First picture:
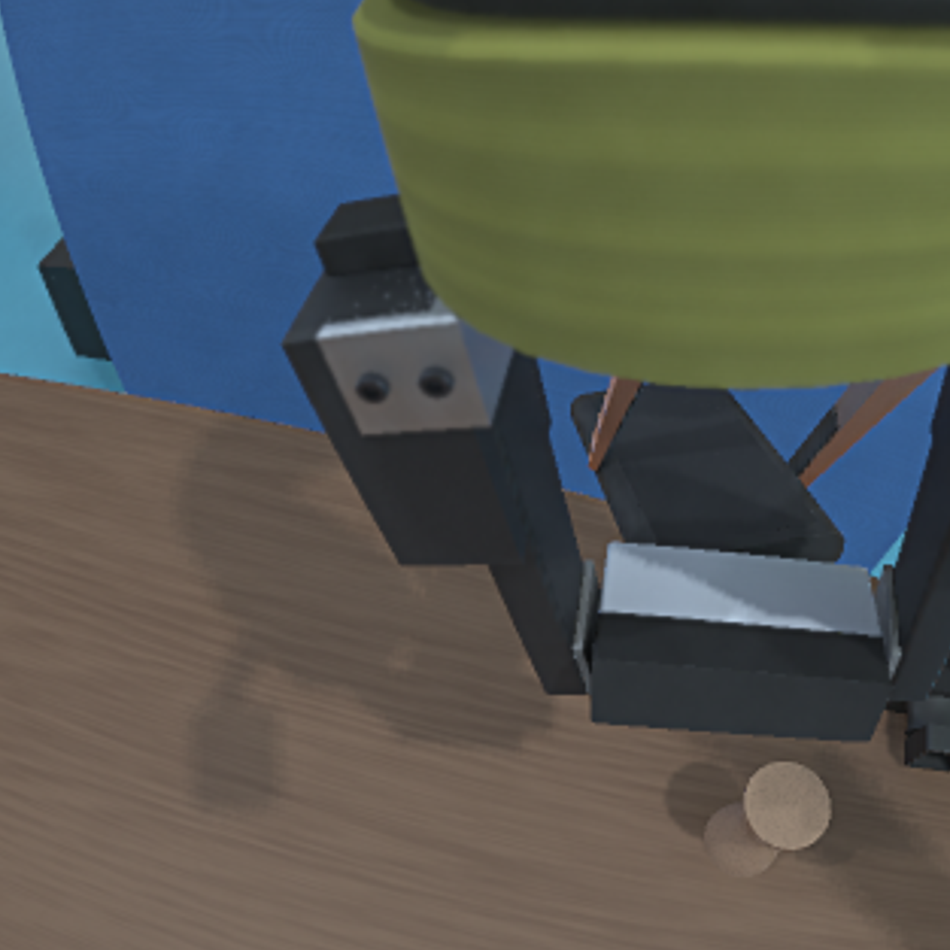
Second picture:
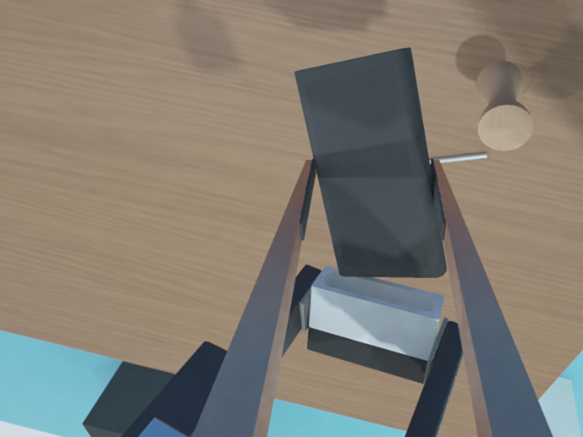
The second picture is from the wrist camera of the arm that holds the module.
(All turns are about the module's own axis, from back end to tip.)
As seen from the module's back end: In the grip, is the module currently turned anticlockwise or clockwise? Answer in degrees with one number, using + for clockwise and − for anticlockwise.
23

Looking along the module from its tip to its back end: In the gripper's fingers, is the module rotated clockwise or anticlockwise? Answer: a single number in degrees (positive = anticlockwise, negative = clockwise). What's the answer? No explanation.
23

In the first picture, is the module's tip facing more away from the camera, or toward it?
Toward

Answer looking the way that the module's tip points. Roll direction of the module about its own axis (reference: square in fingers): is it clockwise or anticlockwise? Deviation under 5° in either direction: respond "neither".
Clockwise

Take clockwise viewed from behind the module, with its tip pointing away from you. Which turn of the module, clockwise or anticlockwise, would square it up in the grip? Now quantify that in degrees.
Anticlockwise, 23°
